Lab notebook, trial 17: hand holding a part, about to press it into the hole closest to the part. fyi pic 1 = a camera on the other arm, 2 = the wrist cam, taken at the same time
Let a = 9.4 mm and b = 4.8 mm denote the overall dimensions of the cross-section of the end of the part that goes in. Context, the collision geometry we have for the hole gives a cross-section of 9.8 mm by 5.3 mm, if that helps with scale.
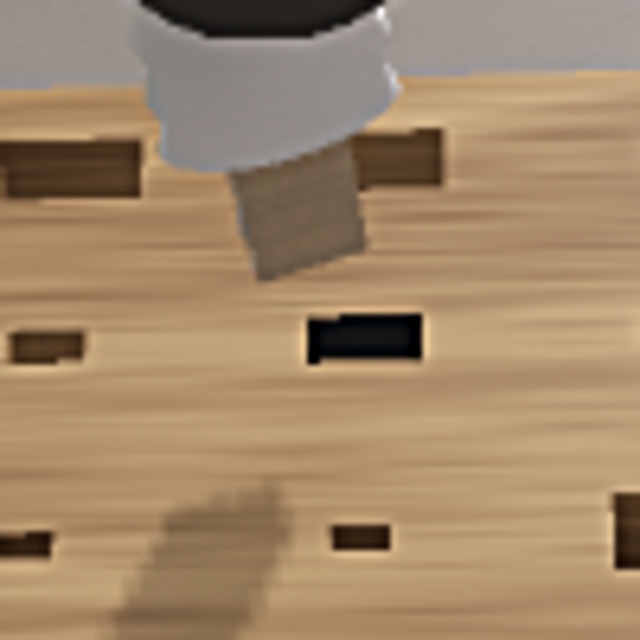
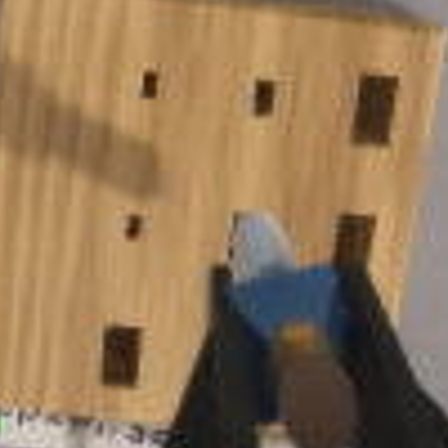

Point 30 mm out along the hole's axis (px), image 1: (338, 84)
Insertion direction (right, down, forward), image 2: [-0.14, -0.13, 0.98]
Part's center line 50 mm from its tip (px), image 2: (294, 346)
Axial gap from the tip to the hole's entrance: 11.6 mm
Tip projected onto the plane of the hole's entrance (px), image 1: (317, 339)
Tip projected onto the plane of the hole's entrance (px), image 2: (247, 218)

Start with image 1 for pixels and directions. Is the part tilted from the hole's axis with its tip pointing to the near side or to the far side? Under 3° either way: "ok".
ok

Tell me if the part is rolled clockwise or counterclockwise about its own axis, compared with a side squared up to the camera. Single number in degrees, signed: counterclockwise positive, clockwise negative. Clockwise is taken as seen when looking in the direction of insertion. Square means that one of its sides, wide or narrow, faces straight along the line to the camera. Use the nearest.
8
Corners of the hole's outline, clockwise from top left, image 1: (307, 316), (421, 312), (421, 360), (305, 363)
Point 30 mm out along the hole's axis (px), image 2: (261, 300)
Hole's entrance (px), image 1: (363, 338)
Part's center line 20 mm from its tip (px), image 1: (269, 71)
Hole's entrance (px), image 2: (244, 238)
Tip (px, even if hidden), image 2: (253, 239)

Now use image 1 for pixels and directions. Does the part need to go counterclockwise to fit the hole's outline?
No
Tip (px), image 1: (306, 248)

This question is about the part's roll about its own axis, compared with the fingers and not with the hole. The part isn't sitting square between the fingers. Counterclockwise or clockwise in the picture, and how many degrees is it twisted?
Counterclockwise, 12°

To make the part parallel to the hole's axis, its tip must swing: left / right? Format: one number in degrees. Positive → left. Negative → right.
3

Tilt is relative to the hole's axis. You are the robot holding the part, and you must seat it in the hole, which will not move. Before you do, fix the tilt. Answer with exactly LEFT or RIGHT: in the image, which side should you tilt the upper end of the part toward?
RIGHT
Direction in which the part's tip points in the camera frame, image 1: [0.10, 0.61, 0.79]

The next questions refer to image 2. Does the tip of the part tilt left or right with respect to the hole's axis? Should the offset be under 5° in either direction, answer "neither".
neither
